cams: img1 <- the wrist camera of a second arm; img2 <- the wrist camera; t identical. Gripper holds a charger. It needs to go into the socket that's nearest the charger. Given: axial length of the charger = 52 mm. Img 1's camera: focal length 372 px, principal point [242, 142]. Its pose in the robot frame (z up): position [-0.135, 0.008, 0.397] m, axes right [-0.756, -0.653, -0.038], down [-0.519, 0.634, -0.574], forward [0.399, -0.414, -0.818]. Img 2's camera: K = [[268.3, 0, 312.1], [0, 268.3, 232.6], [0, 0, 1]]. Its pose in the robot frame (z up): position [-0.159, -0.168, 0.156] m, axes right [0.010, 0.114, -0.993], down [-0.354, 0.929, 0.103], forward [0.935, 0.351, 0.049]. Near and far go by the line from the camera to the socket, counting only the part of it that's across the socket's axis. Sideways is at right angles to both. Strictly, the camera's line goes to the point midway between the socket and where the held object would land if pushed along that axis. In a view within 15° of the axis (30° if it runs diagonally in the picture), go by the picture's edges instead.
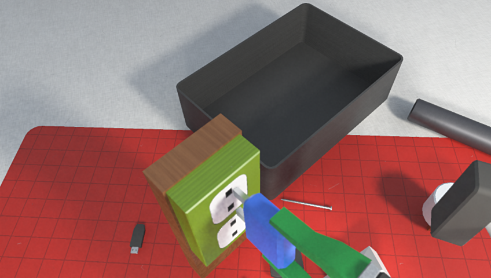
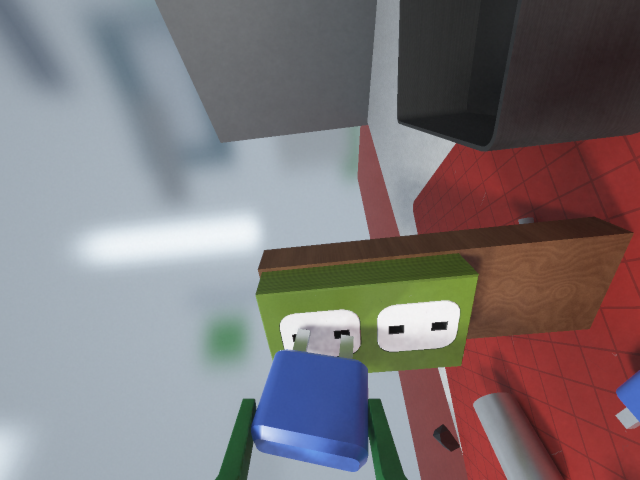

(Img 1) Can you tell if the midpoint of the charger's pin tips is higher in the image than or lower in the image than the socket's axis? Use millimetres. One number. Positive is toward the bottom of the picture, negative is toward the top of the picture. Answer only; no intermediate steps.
-2.9

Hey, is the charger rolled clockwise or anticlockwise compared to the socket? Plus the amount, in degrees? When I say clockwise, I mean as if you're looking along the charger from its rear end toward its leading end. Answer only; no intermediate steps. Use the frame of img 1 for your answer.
clockwise, 7°

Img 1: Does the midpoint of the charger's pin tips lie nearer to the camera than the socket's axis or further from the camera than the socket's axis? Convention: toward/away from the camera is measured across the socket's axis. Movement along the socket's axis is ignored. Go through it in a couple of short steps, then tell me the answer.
Img 1: leading end at [236, 200], socket at [229, 200]
Img 2: leading end at [325, 334], socket at [321, 336]
Let g be the gap along the axis, d the offset away from img 1's camera, and s the offset downward in img 1
s ≈ -2.9 mm
In img 1 it looks 3.8 mm out along the axis: 0.93 g + 0.37 d = 3.8
In img 2 it looks 2.4 mm across the axis (right is positive): 0.94 d + 0.35 s = 2.4
Solving: g = 2.6 mm, d = 3.6 mm
=> further

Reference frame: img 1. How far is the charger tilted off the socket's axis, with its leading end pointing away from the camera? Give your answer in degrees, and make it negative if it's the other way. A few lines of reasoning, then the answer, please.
If it were straight, the charger would be seen about 69° from end-on
It's seen about 59° from end-on
Its rear end leans 69 - 59 = 10° nearer to the camera, so its leading end points further from the camera
=> 10

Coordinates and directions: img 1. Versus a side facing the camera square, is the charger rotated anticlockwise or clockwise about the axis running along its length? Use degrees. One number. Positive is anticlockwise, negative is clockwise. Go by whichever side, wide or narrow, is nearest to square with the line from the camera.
-24
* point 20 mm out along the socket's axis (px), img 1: [250, 219]
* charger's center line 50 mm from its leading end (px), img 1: [287, 247]
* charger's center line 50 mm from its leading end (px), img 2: [306, 450]
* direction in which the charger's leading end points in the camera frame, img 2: [0.17, -0.49, 0.85]
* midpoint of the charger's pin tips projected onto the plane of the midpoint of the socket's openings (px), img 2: [325, 330]
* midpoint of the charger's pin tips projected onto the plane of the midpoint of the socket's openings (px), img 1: [234, 198]

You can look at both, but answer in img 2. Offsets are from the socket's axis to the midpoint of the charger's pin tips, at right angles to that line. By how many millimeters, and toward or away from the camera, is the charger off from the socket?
3.9 mm toward the camera.

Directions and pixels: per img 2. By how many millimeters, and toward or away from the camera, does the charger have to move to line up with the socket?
3.9 mm away from the camera.
